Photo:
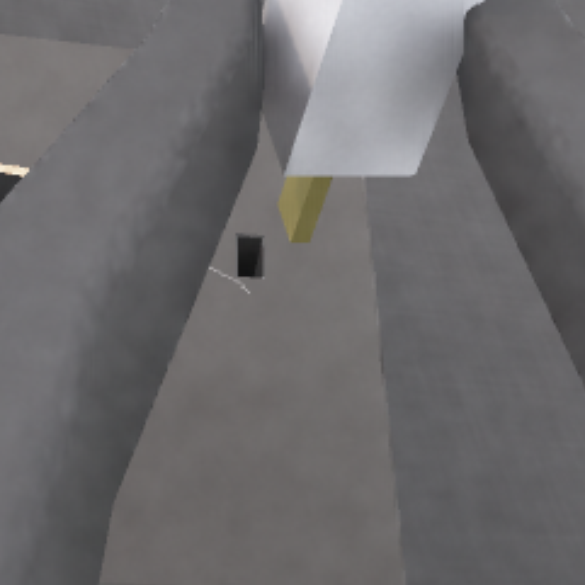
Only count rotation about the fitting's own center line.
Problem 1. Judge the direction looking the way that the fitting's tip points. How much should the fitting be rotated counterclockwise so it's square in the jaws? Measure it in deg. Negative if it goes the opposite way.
-15
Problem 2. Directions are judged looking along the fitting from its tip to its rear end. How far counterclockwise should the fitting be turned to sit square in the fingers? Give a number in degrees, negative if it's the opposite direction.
15
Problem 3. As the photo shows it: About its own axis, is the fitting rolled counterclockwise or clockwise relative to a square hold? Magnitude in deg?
Counterclockwise, 15°
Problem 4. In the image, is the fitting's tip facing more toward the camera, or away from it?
Away
